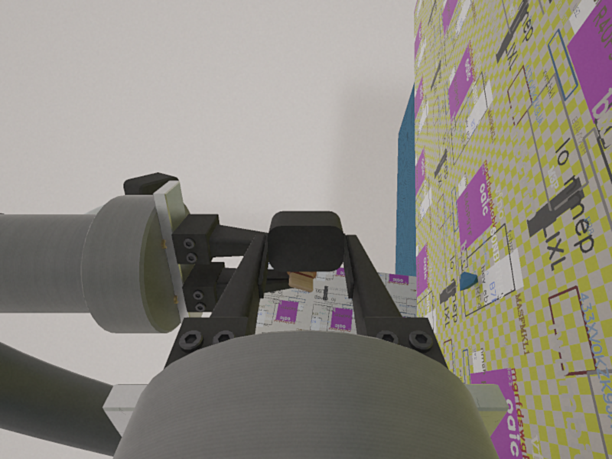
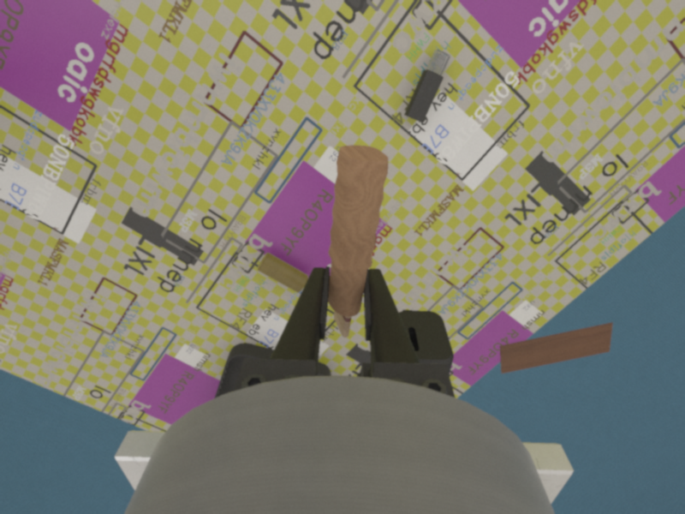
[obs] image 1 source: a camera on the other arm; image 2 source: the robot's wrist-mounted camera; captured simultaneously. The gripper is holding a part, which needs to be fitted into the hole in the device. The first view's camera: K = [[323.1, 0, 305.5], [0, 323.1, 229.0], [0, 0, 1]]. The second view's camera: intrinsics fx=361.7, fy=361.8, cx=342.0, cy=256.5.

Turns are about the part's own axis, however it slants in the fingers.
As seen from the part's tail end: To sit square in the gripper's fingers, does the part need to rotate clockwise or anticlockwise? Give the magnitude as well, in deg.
Clockwise, 21°
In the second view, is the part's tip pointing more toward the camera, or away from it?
Away
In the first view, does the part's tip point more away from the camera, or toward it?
Toward
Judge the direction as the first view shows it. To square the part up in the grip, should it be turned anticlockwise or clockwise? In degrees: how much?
Anticlockwise, 21°
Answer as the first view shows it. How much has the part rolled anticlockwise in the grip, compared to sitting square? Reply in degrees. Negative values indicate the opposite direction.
-21
